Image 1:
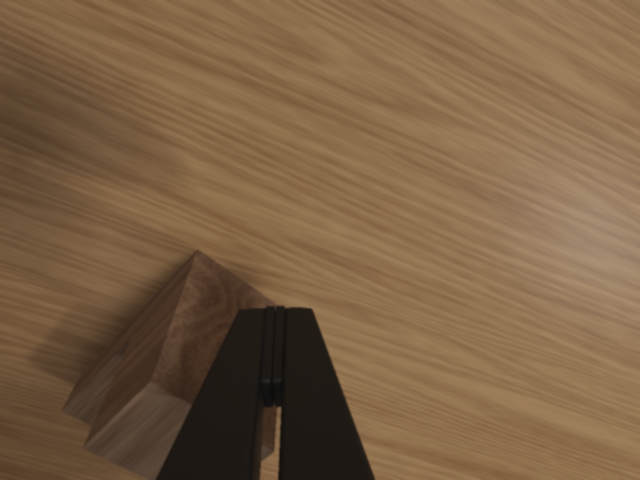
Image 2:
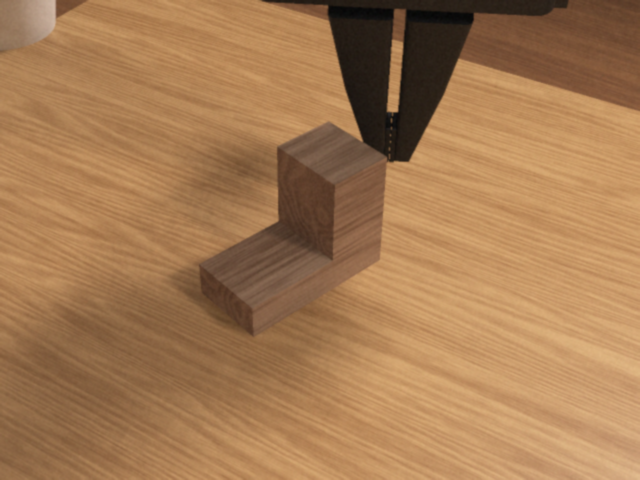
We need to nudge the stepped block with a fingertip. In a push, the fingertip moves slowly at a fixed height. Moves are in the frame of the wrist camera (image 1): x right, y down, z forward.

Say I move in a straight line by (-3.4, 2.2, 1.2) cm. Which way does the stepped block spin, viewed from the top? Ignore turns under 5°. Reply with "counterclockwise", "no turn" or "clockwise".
counterclockwise
